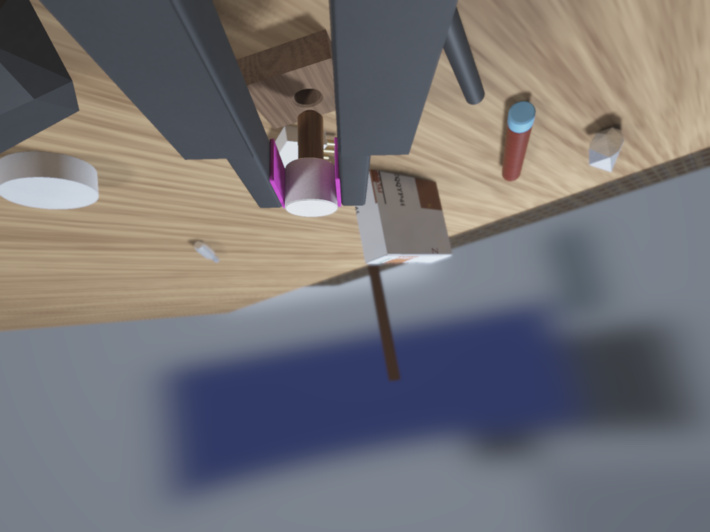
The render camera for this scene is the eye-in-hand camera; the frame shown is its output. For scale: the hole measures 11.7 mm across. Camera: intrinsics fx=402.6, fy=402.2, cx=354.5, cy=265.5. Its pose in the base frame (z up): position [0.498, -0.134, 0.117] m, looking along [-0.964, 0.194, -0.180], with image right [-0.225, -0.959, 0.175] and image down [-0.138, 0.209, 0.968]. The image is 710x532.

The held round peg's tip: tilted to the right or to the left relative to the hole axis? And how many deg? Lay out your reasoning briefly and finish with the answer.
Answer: Tip at [310, 114]
30 mm back along its center line: [311, 181]
If it were straight, that would be at [321, 180]
The difference has a component of 10.6 px to the left
At about 2.45 px/mm, that's 10.6 / 2.45 = 4.3 mm
Its back end leans asin(4.3 / 30) = 8° that way, so its tip points to the right
Final answer: 8° right
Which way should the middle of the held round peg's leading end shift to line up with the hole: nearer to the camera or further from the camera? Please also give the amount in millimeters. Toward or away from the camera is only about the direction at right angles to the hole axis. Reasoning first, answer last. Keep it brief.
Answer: Tip at [310, 114], hole at [307, 98]
Gap along the axis ≈ 8.2 mm
Pushed straight in, it lands at [307, 97]
Its miss has a component of 1.4 px nearer to the camera
Scale that way ≈ 1.41 px/mm
Offset = 1.4 / 1.41 = 1.0 mm
Final answer: 1.0 mm further
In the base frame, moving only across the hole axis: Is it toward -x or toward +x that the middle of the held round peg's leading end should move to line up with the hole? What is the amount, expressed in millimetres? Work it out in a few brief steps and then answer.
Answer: Move to the right ≈ 0.1 mm, along [-0.24, -0.97, 0.00]
Move further from the camera ≈ 1.0 mm, along [-0.97, 0.24, 0.00]
x: 0.1 × -0.24 + 1.0 × -0.97 = -1.0 mm
Final answer: 1.0 mm -x
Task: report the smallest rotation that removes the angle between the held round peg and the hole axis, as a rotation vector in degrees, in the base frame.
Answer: [8, -2, 0]
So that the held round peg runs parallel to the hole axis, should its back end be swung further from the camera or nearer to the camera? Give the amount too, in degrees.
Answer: 0°
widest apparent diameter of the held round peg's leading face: 17 px
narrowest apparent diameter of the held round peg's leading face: 9 px
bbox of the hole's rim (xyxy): [294, 89, 321, 106]
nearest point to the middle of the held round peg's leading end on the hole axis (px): [310, 115]
